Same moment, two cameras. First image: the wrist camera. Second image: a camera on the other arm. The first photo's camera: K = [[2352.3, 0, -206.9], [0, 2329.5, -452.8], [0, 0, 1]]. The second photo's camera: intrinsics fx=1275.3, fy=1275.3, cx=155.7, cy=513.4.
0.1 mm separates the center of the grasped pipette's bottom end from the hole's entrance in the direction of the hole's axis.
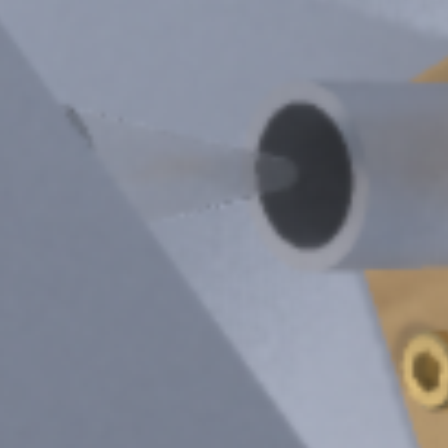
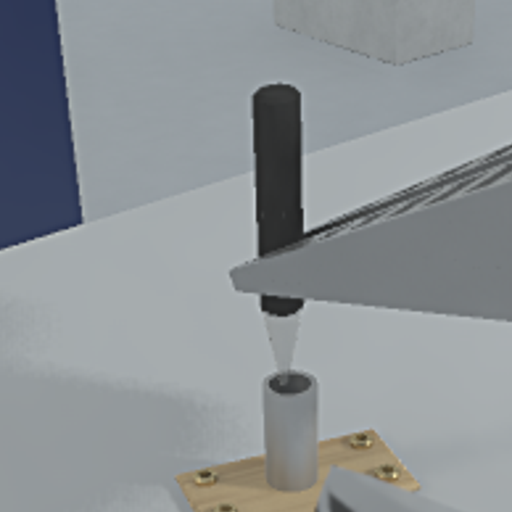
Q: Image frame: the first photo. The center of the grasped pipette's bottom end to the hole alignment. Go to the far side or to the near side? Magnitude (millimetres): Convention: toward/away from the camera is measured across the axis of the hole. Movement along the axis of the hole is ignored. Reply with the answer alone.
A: Near side, 1 mm

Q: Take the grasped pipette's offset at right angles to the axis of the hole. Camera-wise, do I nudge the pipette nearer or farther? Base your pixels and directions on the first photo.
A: nearer
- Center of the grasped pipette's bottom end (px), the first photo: [288, 173]
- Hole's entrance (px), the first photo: [302, 175]
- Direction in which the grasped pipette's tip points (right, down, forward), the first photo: [0.87, 0.12, 0.47]
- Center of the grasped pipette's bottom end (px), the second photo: [284, 383]
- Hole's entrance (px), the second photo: [289, 383]
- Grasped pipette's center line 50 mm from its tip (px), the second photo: [277, 151]
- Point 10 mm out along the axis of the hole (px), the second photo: [288, 341]
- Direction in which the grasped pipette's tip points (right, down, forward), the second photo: [0.08, 0.81, 0.59]
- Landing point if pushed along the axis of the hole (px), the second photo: [284, 383]
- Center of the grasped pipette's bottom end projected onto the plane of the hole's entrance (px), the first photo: [290, 173]
